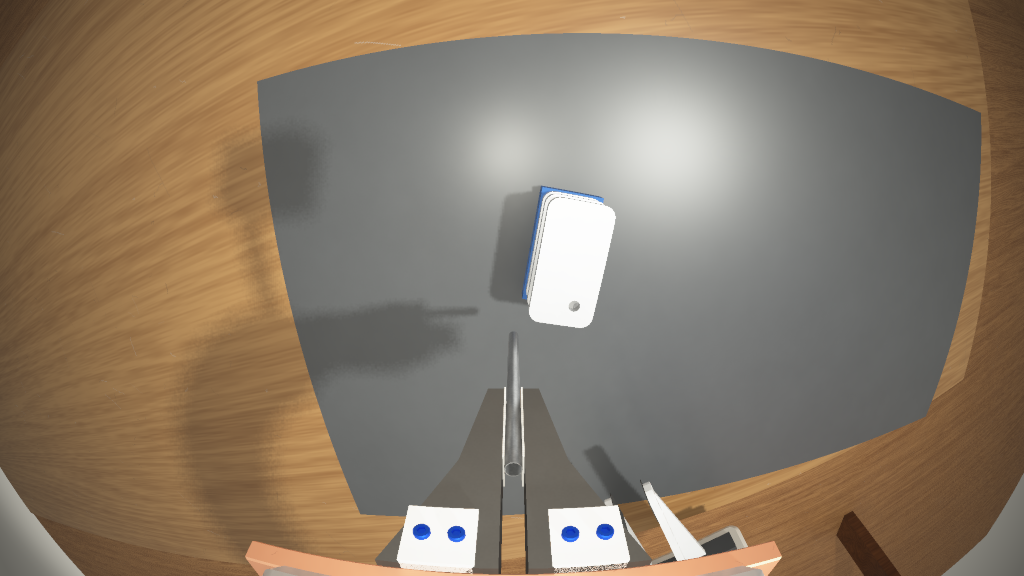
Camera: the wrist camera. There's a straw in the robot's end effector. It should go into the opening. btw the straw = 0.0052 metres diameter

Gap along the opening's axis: 2.6 mm
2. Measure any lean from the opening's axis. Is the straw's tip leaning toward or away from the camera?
It's leaning away from the camera.
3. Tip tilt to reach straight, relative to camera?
5° toward the camera.
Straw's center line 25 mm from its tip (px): (513, 354)
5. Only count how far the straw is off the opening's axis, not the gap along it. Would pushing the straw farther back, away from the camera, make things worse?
Yes
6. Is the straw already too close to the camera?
No
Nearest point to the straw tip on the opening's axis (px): (575, 308)
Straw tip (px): (513, 336)
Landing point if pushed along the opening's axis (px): (513, 333)
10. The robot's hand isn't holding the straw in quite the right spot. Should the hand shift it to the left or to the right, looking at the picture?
It should shift it to the right.
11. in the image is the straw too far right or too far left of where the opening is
too far left
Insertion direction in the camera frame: [-0.02, -0.32, 0.95]
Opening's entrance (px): (574, 306)
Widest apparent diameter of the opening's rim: 12 px
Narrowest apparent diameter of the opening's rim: 11 px
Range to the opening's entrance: 21.7 cm
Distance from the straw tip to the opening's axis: 34.7 mm
